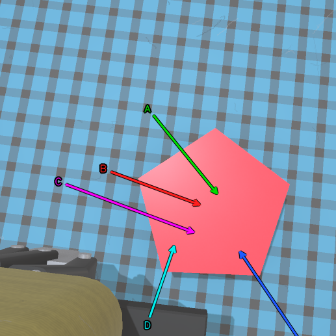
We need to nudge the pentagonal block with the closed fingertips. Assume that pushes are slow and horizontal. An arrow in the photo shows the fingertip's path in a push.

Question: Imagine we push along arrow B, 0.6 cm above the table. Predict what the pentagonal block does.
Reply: It slides along with almost no turn.
